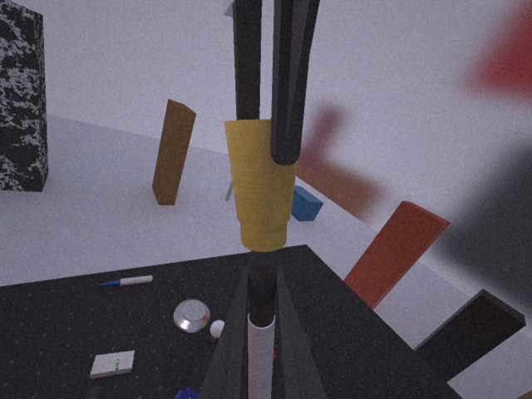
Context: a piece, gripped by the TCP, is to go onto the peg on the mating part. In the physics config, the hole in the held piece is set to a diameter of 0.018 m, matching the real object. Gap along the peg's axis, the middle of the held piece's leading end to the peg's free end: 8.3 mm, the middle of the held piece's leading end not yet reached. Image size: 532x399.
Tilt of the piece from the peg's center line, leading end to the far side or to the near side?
near side
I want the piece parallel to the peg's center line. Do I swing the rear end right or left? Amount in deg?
right, 1 deg
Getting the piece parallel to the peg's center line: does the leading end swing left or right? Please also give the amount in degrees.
left, 1 deg
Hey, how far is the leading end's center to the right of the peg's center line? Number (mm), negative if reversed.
0
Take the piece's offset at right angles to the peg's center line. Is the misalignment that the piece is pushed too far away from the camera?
Yes
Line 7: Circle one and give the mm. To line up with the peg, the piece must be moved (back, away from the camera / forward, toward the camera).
Forward, toward the camera, 3 mm
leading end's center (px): x=263, y=239
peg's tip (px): x=262, y=255
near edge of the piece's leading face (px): x=263, y=252
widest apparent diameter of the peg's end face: 29 px
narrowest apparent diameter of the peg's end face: 17 px
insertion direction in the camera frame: [-0.02, 0.94, 0.35]
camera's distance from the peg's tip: 12.2 cm
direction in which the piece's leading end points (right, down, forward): [0.00, 0.94, 0.33]
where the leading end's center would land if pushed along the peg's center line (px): x=263, y=252
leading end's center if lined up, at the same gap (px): x=263, y=242
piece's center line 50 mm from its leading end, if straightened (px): x=265, y=150
